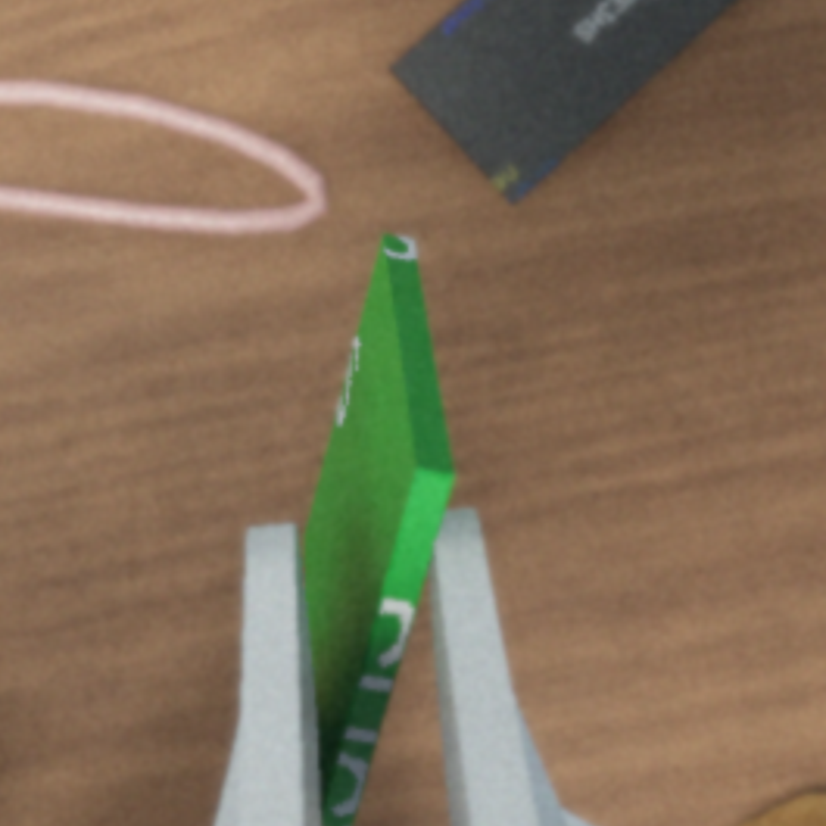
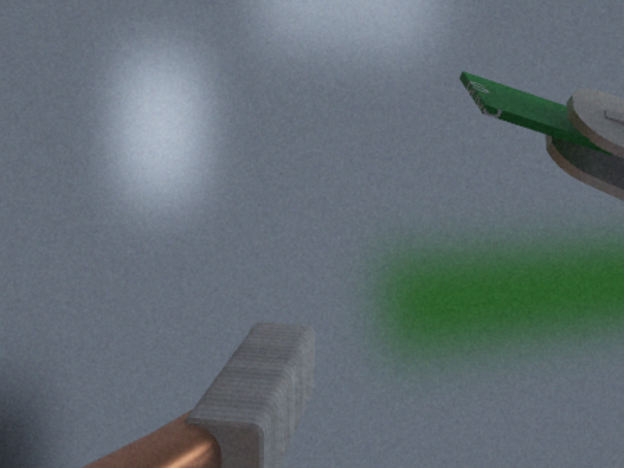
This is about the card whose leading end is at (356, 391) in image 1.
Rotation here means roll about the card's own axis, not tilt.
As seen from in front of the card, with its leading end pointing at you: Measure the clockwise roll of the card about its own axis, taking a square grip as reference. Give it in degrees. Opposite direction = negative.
-17
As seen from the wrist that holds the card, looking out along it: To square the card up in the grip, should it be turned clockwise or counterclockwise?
counterclockwise
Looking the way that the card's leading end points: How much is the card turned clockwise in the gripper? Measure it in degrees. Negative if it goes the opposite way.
17
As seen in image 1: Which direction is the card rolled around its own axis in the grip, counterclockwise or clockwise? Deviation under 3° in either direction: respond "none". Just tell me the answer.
clockwise
